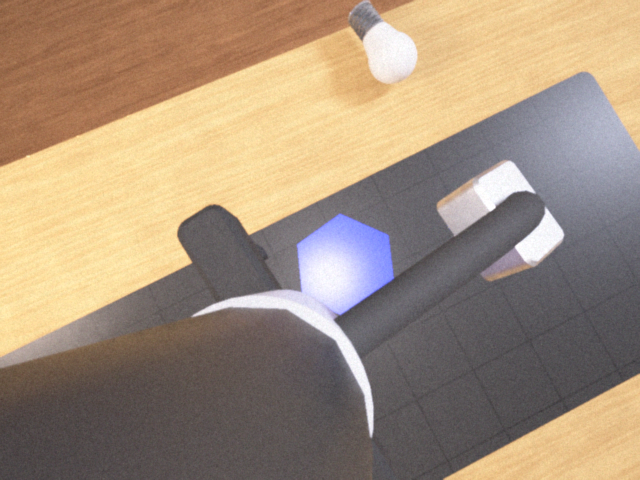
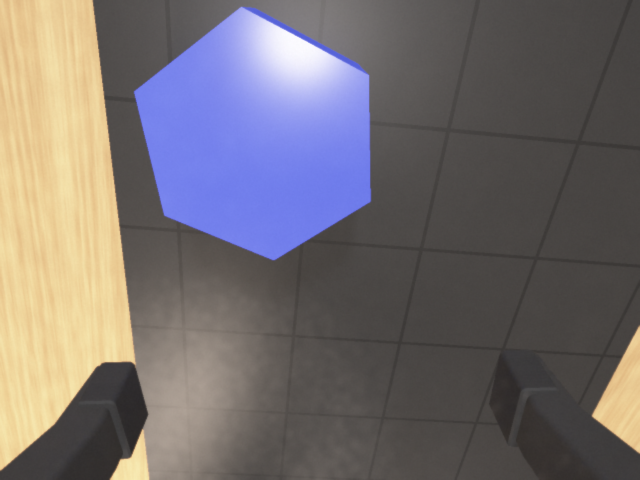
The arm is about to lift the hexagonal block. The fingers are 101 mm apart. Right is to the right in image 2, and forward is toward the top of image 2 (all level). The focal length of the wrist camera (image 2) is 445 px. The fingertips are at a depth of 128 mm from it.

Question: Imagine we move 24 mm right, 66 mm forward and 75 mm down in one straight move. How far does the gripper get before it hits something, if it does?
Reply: About 71 mm

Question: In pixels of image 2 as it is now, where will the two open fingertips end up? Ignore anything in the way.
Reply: [242, 104] and [514, 98]

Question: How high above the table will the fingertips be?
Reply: 13 mm
